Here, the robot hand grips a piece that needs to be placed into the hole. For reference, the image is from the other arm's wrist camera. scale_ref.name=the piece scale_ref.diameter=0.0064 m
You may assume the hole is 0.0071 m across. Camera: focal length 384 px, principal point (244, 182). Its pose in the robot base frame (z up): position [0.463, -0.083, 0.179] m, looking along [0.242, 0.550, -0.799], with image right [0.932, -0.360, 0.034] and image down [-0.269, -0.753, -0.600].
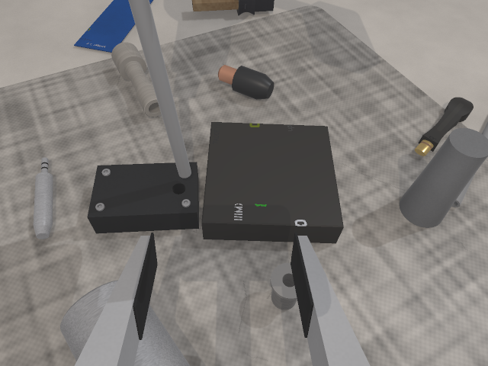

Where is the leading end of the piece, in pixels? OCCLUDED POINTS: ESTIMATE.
(185, 173)

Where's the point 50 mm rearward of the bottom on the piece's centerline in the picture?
(164, 96)

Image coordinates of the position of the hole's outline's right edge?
(185, 187)

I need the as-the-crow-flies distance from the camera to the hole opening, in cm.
20.3 cm

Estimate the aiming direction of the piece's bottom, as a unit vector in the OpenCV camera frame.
[0.04, 0.60, 0.80]

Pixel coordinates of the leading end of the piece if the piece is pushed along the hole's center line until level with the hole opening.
(186, 182)

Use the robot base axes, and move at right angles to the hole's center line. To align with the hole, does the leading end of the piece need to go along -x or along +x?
-x

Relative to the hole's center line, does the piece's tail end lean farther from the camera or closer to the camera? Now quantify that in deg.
farther, 1°

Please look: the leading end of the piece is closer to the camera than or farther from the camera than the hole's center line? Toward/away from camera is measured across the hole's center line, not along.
farther

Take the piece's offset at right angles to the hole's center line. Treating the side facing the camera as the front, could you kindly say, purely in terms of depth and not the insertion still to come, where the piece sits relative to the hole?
Behind it

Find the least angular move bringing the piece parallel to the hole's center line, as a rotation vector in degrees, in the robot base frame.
[2, 4, 0]

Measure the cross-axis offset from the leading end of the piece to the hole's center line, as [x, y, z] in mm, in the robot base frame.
[-4.7, -2.5, 0.0]

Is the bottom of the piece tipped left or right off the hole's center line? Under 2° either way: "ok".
right

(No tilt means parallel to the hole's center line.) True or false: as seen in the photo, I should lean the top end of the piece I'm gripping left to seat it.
False

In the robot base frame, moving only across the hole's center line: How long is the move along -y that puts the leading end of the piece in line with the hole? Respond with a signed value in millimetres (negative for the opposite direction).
3

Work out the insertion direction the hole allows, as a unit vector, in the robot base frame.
[0.00, 0.00, -1.00]

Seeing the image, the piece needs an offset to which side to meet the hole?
The left

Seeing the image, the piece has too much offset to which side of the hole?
The right

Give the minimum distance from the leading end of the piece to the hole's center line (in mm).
5 mm
